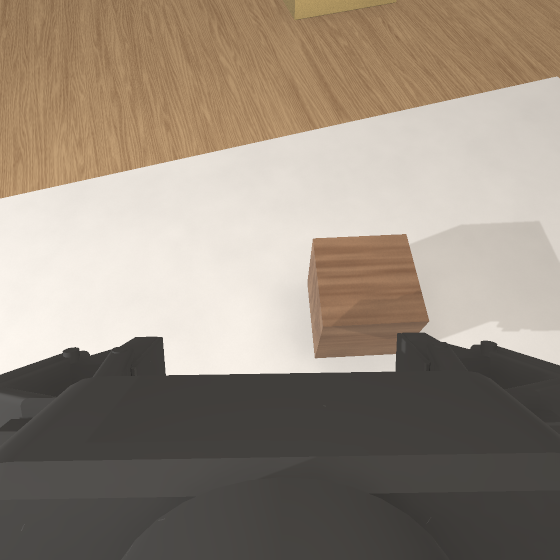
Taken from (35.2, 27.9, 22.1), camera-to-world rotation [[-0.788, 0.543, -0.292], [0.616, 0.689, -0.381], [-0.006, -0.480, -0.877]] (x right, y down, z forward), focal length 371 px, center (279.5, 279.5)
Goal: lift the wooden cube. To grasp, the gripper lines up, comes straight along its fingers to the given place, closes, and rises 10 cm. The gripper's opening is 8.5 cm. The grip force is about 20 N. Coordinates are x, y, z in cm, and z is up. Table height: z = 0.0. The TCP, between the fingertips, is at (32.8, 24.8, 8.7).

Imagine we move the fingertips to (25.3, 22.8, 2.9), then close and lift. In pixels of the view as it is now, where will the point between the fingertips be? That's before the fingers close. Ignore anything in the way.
(361, 285)

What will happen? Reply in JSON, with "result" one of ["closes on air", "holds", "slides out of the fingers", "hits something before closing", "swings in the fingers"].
{"result": "holds"}

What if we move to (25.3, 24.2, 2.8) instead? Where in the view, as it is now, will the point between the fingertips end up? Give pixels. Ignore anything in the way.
(377, 304)

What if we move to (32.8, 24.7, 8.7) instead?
(279, 360)

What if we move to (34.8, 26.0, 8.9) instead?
(256, 424)
